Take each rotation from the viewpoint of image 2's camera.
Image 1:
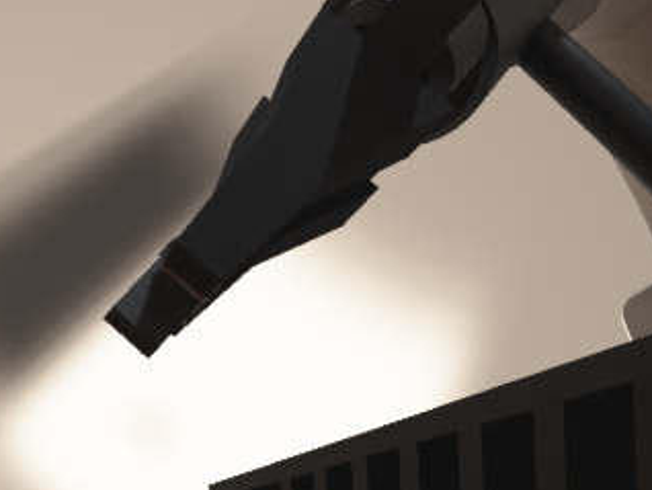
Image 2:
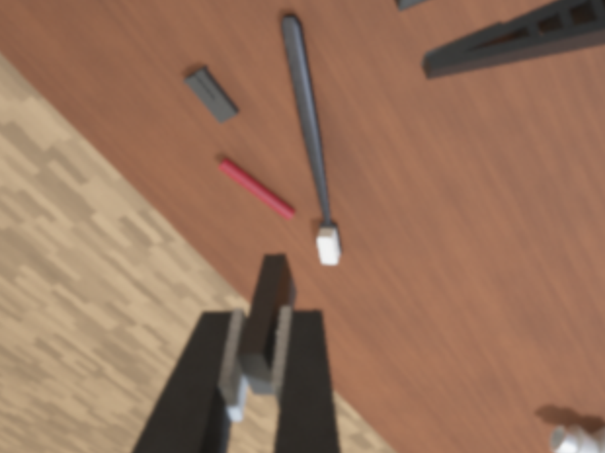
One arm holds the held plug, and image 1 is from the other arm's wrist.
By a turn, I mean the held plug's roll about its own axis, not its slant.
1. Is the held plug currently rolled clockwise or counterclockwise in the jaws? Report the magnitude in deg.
Counterclockwise, 5 degrees
